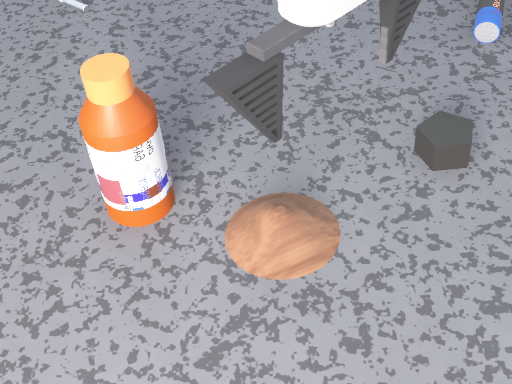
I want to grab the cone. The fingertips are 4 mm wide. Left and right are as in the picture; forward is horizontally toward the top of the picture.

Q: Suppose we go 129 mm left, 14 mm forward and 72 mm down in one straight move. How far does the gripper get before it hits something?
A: About 121 mm
